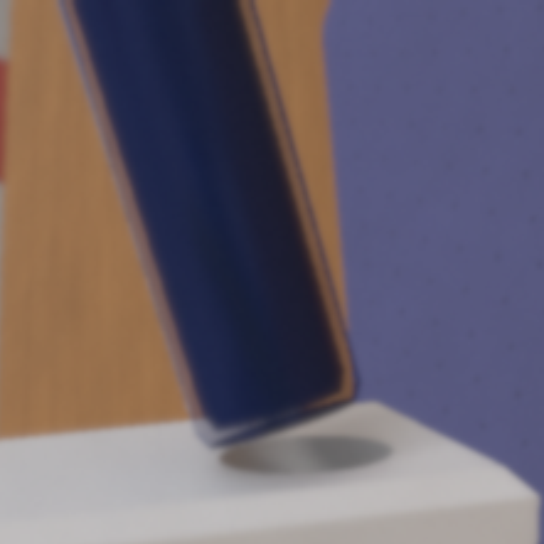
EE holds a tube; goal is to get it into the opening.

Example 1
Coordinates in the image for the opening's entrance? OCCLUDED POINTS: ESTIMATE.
x=305, y=453
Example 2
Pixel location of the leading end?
x=282, y=423
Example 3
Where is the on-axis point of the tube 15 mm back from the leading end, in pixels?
x=203, y=161
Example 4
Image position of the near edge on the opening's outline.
x=306, y=474
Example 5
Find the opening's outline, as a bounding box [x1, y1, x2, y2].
[218, 435, 393, 474]
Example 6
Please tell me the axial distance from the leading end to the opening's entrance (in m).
0.0027
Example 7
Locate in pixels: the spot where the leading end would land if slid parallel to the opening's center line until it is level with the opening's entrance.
x=284, y=468
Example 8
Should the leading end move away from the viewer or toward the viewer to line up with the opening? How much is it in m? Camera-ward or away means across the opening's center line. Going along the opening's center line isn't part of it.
0.0038 m away
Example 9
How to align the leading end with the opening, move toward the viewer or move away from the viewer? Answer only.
Away
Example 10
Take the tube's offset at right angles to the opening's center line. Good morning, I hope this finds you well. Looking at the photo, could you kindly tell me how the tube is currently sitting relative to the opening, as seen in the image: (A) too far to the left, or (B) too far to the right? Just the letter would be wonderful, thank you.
A
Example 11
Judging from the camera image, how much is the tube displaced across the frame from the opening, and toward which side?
1.3 mm toward the left
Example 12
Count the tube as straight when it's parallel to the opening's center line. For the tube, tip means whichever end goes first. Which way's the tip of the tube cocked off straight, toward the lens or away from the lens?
Toward
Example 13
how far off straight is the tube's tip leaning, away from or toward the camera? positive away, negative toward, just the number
-5°
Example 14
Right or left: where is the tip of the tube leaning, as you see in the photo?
right
